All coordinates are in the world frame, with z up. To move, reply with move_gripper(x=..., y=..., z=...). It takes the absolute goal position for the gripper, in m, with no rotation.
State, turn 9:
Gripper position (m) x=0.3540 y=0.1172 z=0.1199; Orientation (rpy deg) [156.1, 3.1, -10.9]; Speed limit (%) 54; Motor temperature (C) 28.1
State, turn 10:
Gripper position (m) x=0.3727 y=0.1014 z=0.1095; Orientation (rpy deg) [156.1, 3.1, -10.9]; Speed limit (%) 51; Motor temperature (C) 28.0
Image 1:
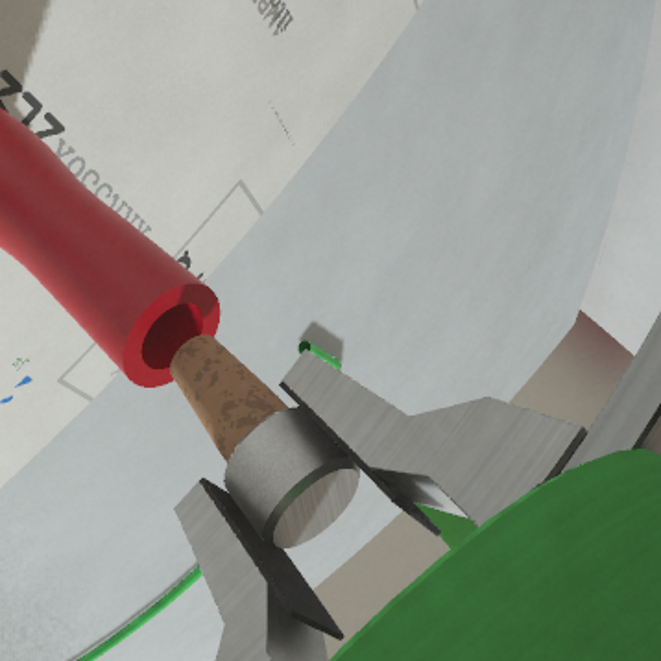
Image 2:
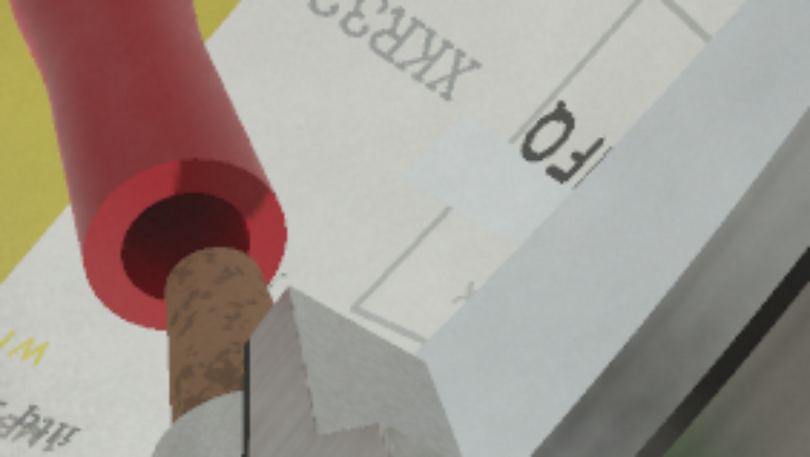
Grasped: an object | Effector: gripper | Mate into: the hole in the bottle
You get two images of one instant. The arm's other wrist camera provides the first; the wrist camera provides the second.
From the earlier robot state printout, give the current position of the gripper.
x=0.3727 y=0.1014 z=0.1095
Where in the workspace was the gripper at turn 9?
x=0.3540 y=0.1172 z=0.1199
